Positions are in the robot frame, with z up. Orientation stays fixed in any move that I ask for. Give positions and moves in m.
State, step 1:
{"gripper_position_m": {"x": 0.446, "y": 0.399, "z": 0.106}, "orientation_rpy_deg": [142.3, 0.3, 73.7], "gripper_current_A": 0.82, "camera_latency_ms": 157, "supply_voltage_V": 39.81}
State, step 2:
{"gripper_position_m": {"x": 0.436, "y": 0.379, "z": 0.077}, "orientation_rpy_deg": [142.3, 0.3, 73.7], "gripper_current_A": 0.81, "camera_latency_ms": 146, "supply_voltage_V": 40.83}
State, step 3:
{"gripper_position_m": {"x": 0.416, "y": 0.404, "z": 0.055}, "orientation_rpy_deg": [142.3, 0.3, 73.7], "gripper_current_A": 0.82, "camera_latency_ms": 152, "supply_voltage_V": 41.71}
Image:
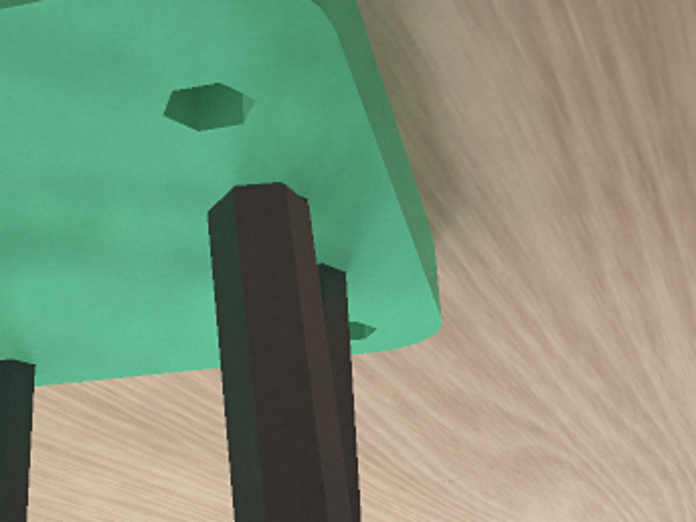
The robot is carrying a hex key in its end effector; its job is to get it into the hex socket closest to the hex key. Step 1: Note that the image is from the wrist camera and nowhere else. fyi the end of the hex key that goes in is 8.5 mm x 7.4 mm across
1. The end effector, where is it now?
{"x": 0.416, "y": 0.404, "z": 0.055}
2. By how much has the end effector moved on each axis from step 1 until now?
{"x": -0.030, "y": 0.005, "z": -0.051}
